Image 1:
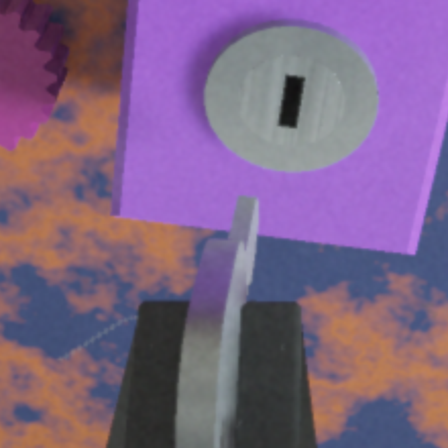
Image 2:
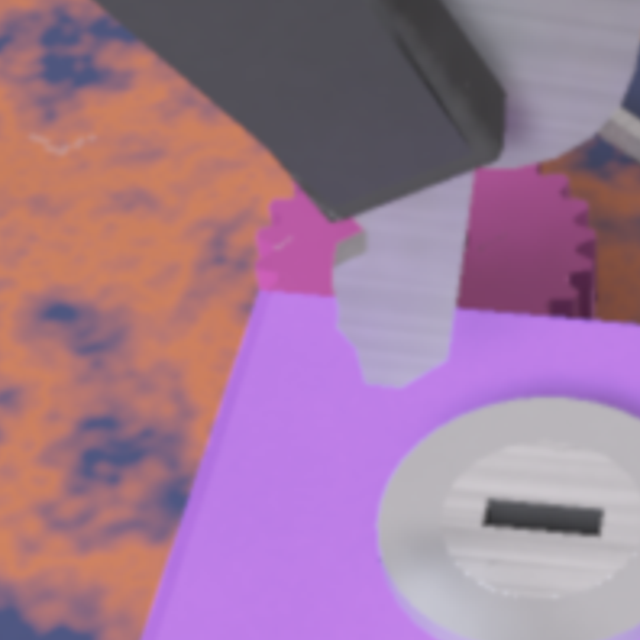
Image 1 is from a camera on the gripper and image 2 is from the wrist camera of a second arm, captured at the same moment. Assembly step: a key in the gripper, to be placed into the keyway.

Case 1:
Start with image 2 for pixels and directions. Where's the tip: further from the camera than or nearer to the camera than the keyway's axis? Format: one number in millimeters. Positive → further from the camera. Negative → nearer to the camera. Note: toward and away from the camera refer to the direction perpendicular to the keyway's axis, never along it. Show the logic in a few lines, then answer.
Image 2: tip at (384, 373), keyway at (543, 518)
Image 1: tip at (249, 211), keyway at (291, 101)
Let g be the gap along the axis, d the offset away from image 2's camera, and s the offset to the right in image 2
s ≈ -9.4 mm
In image 2 it looks 10.0 mm out along the axis: 0.64 g + 0.76 d + 0.04 s = 10.0
In image 1 it looks -4.3 mm across the axis (right is positive): -0.99 d - 0.16 s = -4.3
Solving: g = 9.3 mm, d = 5.9 mm
=> 5.9

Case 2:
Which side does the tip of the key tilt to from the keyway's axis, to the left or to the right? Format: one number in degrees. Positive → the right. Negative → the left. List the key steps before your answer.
Tip at (384, 373)
10 mm back along its center line: (397, 258)
If it were straight, that would be at (368, 259)
The difference has a component of 28.8 px to the right
At about 16.5 px/mm, that's 28.8 / 16.5 = 1.7 mm
Its rear end leans asin(1.7 / 10) = 10° that way, so its tip points to the left
=> -10

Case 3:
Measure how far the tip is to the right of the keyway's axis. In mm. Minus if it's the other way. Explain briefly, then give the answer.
Tip at (384, 373), keyway at (543, 518)
Gap along the axis ≈ 9.0 mm
Pushed straight in, it lands at (397, 465)
Its miss has a component of 140.2 px to the left
Scale that way ≈ 14.89 px/mm
Offset = 140.2 / 14.89 = 9.4 mm
=> -9.4

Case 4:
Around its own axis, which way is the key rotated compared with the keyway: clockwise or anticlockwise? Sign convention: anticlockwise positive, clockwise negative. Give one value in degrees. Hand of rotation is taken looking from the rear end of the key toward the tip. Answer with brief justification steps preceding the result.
Across its tip, its midline runs from (366, 371) to (402, 375)
Matched to the keyway, that would run from (366, 369) to (402, 377)
So it's rolled about 7° anticlockwise
=> 7
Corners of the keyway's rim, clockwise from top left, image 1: (285, 74), (305, 76), (296, 128), (277, 126)
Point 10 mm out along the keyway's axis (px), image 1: (288, 150)
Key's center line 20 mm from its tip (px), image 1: (229, 312)
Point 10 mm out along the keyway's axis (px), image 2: (537, 416)
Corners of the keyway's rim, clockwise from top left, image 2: (487, 498), (605, 509), (600, 538), (481, 526)
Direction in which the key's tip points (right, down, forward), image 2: [-0.21, 0.64, 0.74]
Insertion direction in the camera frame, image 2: [-0.04, 0.62, 0.78]
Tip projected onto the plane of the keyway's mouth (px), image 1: (254, 164)

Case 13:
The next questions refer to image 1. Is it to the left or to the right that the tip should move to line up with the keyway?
Right

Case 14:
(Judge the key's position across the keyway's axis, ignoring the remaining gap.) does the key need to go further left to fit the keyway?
no
